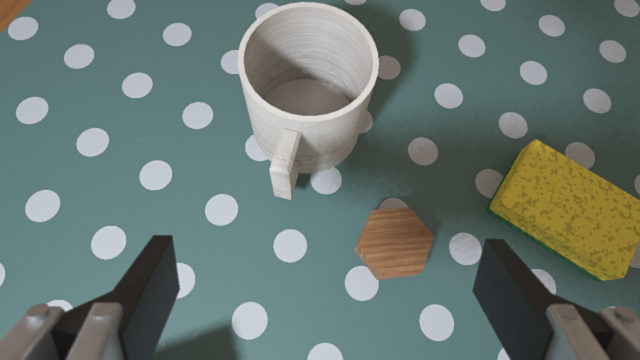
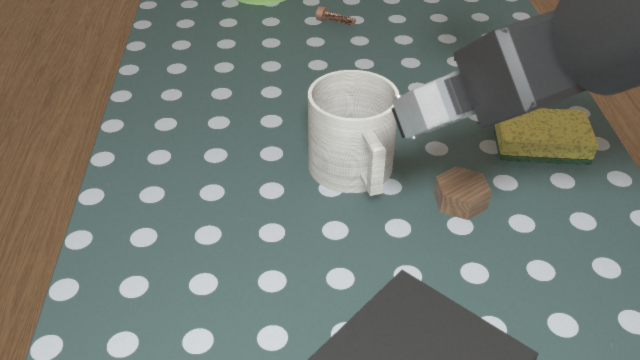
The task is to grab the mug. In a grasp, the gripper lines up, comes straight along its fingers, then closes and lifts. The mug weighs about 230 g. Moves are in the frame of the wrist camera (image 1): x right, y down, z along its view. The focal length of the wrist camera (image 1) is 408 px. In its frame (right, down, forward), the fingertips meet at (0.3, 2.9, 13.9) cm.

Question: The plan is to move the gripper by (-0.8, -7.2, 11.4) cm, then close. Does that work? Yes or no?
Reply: Yes

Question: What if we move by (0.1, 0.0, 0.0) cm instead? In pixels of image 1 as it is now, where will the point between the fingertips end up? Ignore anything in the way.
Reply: (332, 264)

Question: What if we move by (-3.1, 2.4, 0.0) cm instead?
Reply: (238, 335)

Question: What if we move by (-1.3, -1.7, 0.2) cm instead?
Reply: (290, 214)

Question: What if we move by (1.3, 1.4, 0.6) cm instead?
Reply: (366, 300)

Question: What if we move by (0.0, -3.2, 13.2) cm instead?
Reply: (325, 175)

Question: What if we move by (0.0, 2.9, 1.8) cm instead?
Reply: (328, 330)

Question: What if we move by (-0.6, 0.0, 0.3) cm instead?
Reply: (311, 264)
